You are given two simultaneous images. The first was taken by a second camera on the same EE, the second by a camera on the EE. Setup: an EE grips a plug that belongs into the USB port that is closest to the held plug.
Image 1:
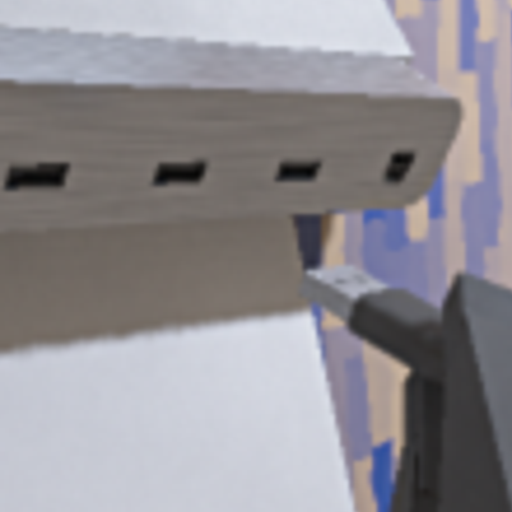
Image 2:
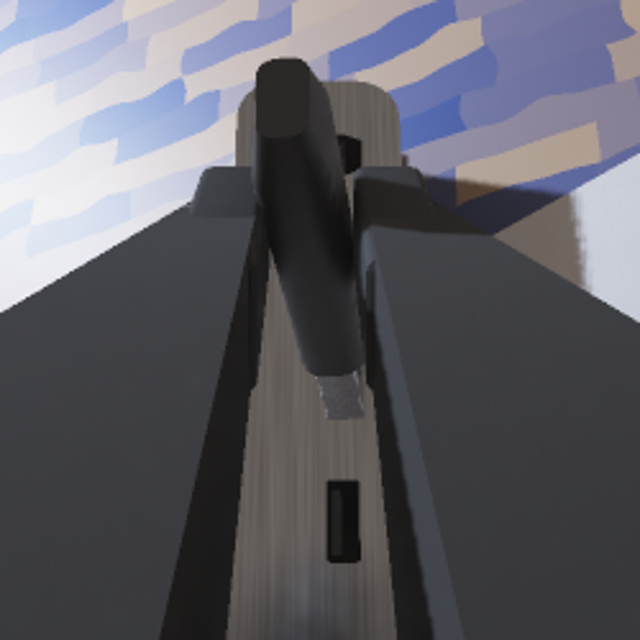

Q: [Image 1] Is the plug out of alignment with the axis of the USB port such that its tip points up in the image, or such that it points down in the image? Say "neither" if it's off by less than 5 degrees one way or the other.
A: Down
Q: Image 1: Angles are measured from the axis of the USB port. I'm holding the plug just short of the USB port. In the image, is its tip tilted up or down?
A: Down
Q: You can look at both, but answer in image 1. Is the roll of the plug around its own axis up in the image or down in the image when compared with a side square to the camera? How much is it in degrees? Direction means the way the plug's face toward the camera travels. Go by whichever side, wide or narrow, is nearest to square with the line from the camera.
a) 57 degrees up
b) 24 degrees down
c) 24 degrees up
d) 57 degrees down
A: b
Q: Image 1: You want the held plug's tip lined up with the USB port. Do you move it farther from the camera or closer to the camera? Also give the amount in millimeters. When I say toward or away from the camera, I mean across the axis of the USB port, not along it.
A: Closer, 2.8 mm
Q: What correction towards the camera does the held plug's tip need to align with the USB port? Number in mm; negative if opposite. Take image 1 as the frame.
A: +2.8
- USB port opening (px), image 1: (180, 173)
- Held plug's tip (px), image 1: (323, 278)
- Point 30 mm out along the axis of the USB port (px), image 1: (283, 259)
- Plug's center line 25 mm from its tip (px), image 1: (434, 343)
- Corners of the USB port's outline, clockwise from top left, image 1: (158, 162), (208, 161), (200, 183), (151, 185)
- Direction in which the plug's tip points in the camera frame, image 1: [-0.70, -0.48, 0.53]
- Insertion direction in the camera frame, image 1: [-0.63, -0.59, 0.50]
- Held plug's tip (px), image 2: (345, 376)
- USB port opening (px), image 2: (343, 520)
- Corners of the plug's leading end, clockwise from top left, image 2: (327, 334), (363, 332), (365, 419), (327, 421)
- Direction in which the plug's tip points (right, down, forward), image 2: [0.13, 0.60, 0.79]
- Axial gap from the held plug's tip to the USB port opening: 37.0 mm
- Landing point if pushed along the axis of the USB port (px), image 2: (340, 498)
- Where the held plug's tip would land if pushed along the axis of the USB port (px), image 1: (194, 171)
